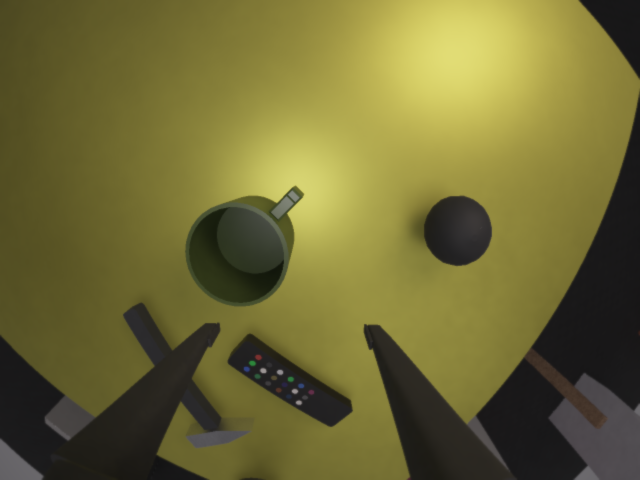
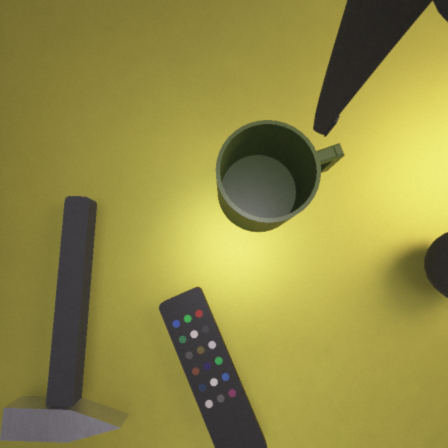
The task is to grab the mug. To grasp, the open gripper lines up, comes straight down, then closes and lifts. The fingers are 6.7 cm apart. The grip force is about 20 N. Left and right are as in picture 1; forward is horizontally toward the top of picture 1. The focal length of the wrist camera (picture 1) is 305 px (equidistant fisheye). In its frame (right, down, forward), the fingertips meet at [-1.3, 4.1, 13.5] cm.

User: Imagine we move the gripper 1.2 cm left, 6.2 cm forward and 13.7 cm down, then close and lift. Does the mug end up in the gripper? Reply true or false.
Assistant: false

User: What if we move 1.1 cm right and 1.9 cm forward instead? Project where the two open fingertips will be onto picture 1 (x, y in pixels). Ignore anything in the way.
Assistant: [239, 290] and [390, 290]

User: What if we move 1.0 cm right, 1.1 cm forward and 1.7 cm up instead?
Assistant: [229, 322] and [395, 321]

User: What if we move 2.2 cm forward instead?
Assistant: [215, 283] and [366, 284]

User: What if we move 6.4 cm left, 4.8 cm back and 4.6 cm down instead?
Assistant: [162, 349] and [251, 357]
